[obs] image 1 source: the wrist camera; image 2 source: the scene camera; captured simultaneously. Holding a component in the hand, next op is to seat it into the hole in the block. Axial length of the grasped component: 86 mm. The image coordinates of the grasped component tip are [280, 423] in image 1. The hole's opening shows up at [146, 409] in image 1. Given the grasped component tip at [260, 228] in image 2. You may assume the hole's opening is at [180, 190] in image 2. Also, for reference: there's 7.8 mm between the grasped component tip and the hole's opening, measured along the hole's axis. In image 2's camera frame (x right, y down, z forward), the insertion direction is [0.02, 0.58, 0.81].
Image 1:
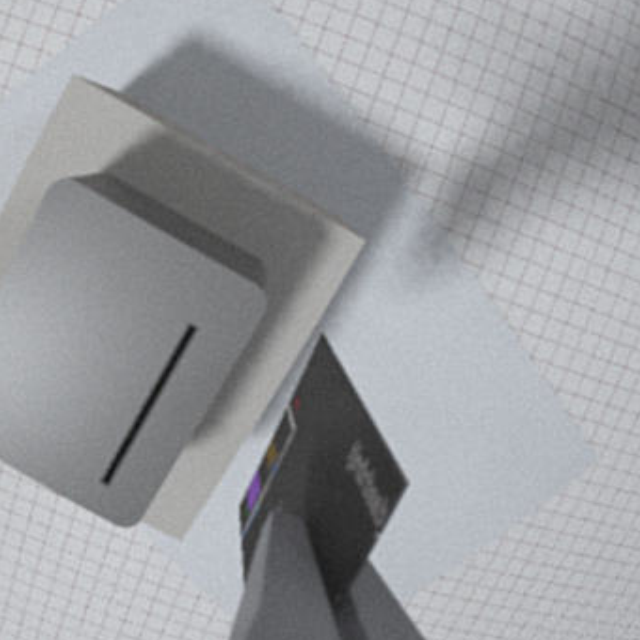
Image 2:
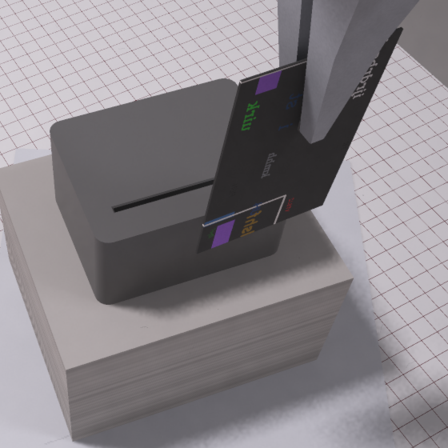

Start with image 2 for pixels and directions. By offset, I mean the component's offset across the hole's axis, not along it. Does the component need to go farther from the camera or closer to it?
Farther from the camera, by 17.7 mm.

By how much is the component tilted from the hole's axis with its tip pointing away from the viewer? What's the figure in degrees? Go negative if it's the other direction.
+1

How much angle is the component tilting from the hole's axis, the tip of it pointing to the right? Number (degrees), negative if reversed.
-3

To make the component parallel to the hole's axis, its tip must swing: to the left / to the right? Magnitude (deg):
3° right

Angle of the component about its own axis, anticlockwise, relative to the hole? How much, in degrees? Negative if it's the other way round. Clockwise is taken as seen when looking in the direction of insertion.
+6
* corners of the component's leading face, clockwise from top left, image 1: [318, 337], [322, 338], [243, 502], [240, 501]
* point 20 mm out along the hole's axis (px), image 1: [134, 437]
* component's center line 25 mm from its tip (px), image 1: [289, 463]
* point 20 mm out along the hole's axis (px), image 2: [184, 156]
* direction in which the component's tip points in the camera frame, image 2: [-0.03, 0.55, 0.83]
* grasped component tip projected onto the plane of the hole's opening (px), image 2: [257, 240]
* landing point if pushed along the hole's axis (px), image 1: [279, 412]
